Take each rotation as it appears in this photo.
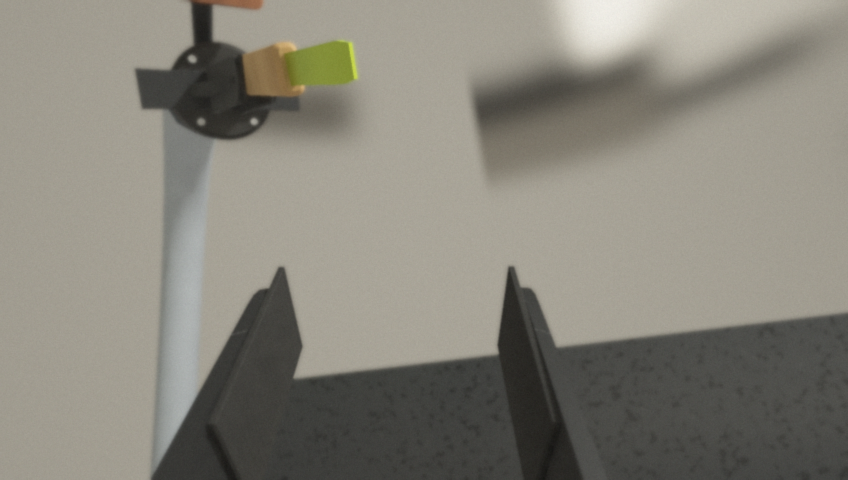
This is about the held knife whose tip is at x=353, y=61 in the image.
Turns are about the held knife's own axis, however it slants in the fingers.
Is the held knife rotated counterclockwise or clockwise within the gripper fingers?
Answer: counterclockwise
